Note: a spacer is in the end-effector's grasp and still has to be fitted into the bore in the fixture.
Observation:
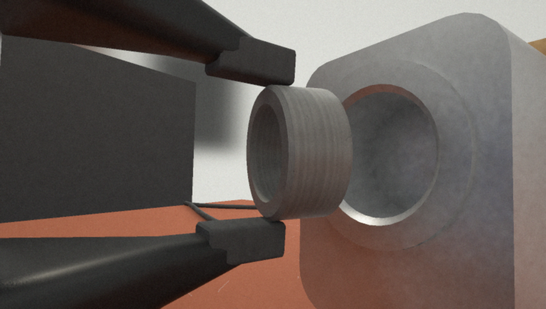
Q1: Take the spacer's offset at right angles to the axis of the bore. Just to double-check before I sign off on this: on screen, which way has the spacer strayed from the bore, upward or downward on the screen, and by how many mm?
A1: Downward, 0.6 mm
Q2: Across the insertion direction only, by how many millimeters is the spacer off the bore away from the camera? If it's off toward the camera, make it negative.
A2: +5.9 mm
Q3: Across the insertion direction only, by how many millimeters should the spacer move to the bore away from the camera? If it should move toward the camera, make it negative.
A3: -5.9 mm
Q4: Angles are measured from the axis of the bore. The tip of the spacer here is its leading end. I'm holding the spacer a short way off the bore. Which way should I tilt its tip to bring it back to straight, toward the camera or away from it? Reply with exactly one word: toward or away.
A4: away
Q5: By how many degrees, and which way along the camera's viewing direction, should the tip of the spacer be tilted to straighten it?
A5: 14° away from the camera
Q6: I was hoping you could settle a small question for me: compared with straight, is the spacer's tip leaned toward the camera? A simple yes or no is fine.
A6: Yes
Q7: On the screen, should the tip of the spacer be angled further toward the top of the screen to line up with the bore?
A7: No
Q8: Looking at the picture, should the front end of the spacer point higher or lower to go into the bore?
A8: lower
